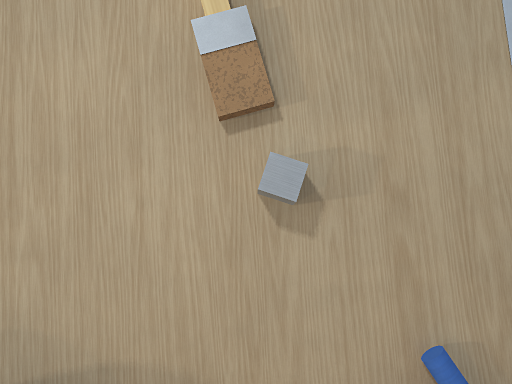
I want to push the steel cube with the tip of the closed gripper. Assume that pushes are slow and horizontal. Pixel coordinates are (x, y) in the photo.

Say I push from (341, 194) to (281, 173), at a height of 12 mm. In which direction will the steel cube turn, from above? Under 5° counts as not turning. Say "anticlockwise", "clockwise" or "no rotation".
anticlockwise
